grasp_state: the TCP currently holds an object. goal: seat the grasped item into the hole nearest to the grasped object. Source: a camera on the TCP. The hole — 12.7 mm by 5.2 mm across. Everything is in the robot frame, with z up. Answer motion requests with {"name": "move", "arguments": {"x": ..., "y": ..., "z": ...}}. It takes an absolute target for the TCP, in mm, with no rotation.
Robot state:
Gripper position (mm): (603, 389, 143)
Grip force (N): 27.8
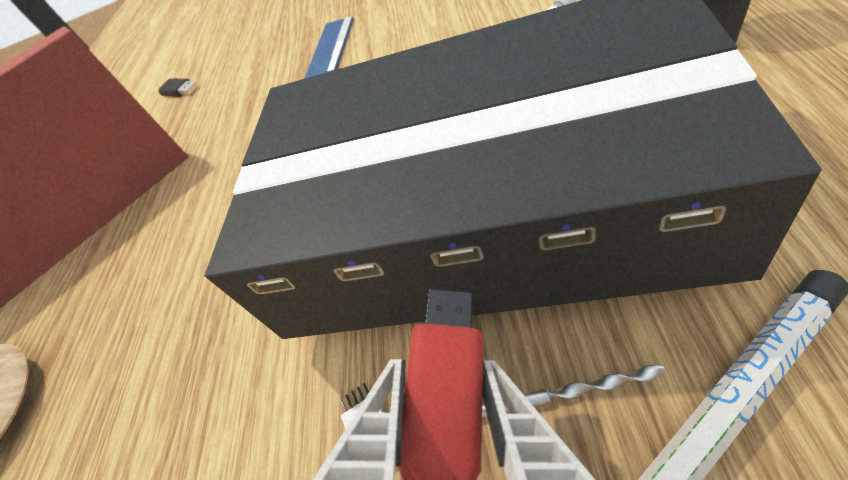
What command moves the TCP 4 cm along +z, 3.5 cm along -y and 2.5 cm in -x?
{"name": "move", "arguments": {"x": 578, "y": 354, "z": 183}}
